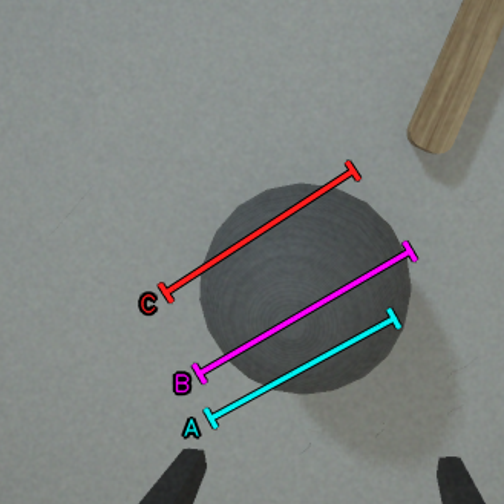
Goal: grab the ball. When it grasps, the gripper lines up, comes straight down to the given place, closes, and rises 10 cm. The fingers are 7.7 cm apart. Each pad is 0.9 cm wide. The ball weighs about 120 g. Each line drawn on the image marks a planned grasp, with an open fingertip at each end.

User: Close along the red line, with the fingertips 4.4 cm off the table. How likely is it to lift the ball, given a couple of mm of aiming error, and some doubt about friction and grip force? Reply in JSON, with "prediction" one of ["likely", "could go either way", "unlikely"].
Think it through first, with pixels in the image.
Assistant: Open fingertips: [165, 292] and [353, 170]
Way in: clear.
The fingers overlap it by 2.1 cm from their tips.
They meet a corner or a slope.
That's too steep for friction to hold.
Answer: {"prediction": "unlikely"}
